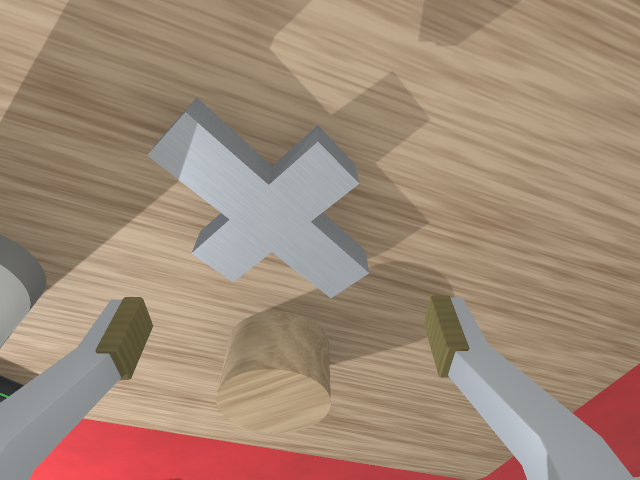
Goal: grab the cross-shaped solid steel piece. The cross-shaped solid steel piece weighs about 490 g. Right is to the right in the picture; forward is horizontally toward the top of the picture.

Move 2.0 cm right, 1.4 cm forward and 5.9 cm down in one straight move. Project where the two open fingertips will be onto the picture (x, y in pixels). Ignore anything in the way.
[231, 189] and [448, 188]

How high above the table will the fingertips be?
0.3 cm

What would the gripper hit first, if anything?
The cross-shaped solid steel piece
